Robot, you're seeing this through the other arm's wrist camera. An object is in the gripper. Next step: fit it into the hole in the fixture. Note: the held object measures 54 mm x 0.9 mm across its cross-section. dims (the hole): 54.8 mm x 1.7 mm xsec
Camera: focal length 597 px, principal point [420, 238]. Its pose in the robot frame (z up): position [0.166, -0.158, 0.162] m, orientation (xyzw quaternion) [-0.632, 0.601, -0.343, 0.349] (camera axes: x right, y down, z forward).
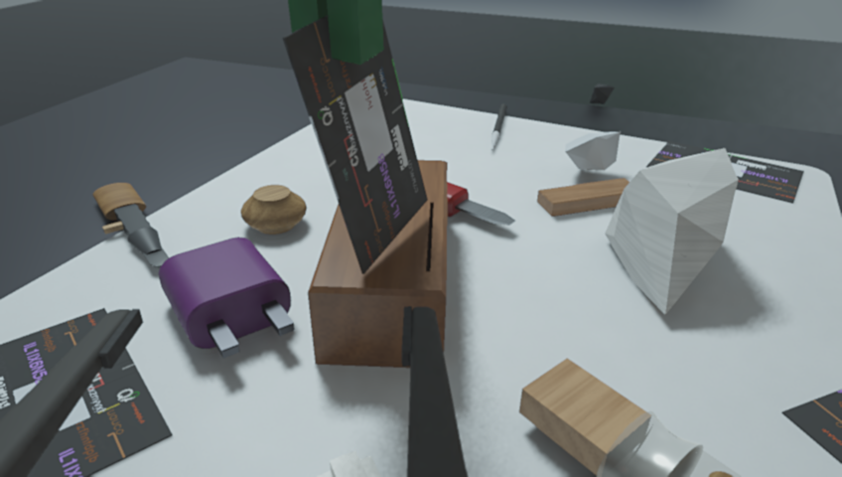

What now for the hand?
Tilt the object's upper end 13.6 degrees right, pivoting on its tip. Roll it 24.3 degrees counterclockwise, as seen from its upper end. Move the object 13.1 mm right and 6.5 mm farther from the camera. Then guide it straight in.

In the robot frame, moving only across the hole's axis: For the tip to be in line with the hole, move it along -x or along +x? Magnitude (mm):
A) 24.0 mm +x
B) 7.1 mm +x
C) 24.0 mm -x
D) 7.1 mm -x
B

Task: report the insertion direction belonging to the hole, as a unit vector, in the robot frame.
[0.00, 0.00, -1.00]

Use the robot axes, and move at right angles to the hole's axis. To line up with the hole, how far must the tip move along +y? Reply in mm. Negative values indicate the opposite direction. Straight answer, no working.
-12.8

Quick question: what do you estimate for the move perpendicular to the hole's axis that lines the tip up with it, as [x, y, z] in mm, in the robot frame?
[7.1, -12.8, 0.0]
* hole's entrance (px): [430, 233]
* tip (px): [397, 234]
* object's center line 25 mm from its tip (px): [381, 178]
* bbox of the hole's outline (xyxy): [425, 202, 433, 270]
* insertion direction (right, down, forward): [-0.01, 0.85, 0.52]
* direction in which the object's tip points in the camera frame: [0.22, 0.83, 0.50]
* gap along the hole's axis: 3.4 mm
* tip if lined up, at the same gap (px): [430, 226]
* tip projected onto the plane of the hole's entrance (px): [397, 241]
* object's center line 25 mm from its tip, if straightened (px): [397, 177]
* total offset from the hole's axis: 14.6 mm
